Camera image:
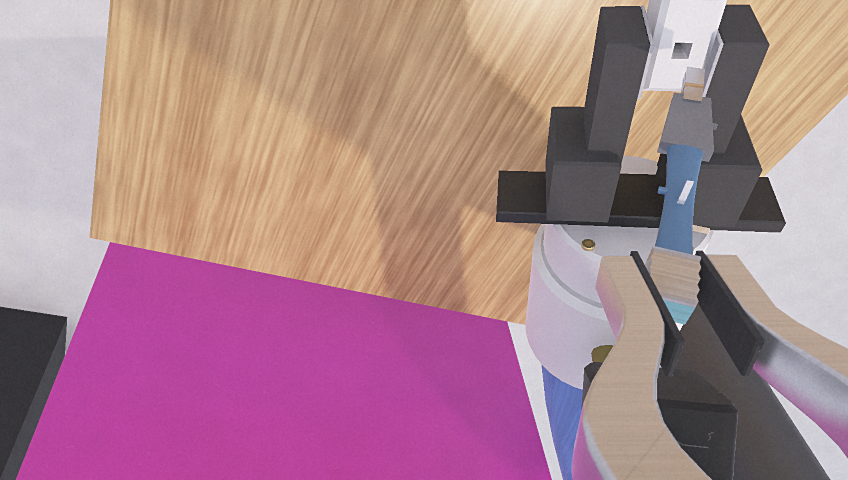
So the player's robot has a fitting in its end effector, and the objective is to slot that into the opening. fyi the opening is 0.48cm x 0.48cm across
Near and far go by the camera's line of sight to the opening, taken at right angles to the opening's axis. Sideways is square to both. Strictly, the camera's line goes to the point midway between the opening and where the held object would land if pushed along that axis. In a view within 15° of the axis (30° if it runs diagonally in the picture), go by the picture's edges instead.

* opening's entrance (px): (681, 50)
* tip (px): (693, 74)
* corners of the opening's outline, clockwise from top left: (675, 42), (692, 42), (688, 59), (670, 58)
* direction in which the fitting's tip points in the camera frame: [0.33, -0.77, 0.55]
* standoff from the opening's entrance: 9.1 mm
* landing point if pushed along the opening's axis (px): (686, 59)
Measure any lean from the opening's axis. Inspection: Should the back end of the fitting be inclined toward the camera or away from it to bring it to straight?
The back end should be inclined 2° toward the camera.
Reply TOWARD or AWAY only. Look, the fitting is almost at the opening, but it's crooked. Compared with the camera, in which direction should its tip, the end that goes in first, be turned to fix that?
AWAY
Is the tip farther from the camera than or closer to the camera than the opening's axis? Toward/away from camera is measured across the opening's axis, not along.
farther
